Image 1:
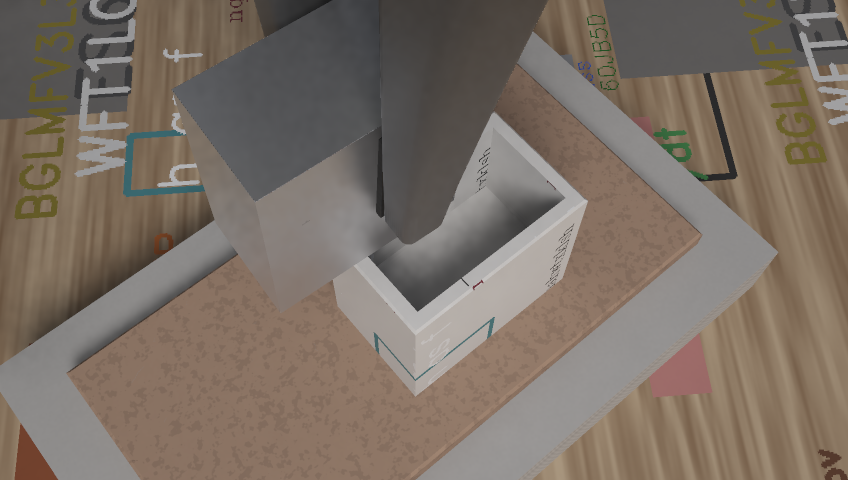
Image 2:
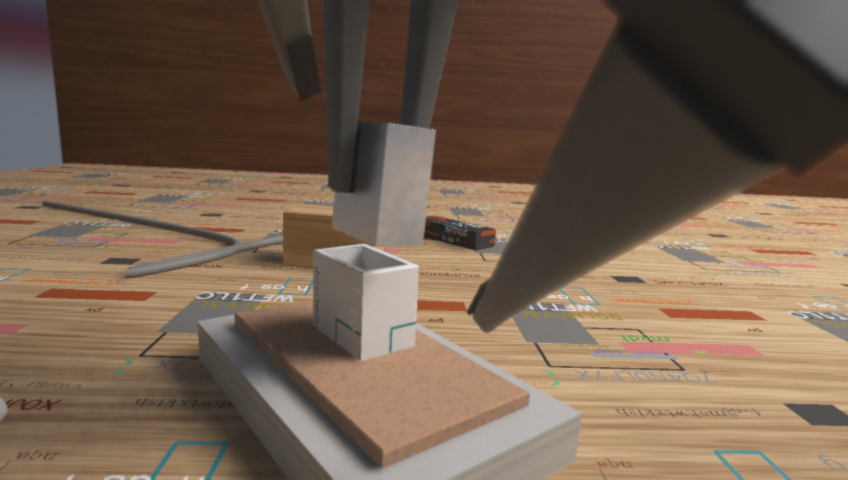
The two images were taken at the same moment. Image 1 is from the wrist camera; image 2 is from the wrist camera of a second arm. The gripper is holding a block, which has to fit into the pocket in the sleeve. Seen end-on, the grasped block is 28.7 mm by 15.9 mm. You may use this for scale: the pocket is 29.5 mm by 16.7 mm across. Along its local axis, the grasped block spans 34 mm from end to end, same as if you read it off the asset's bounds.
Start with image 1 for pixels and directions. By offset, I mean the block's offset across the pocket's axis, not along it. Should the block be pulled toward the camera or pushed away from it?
pushed

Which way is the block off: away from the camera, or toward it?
toward

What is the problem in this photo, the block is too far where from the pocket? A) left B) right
A

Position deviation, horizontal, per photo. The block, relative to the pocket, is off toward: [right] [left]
Left

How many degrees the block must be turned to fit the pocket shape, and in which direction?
3° counterclockwise

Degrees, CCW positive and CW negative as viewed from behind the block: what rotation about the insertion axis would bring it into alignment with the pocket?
3°

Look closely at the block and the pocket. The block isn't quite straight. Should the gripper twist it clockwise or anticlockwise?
anticlockwise

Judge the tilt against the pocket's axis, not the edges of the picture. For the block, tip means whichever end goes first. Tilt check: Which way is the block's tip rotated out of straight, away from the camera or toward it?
The tip is rotated 4° away from the camera.

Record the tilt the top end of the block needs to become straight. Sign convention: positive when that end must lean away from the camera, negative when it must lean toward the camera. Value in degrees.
4°

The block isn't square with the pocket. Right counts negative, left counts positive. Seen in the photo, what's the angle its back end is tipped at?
-3°

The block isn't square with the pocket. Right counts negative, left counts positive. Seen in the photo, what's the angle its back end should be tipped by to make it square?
3°
